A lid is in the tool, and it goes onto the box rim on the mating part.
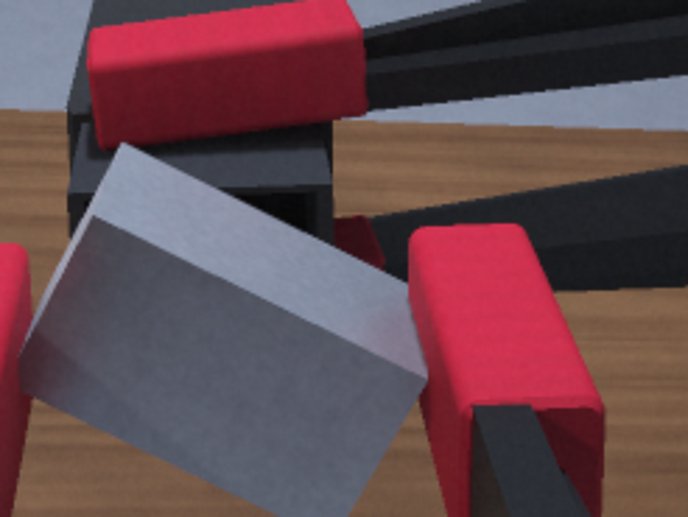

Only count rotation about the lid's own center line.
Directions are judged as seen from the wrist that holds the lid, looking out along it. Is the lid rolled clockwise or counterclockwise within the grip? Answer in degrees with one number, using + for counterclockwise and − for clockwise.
-28
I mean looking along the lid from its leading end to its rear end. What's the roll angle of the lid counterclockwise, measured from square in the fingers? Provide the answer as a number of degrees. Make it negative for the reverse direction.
+28
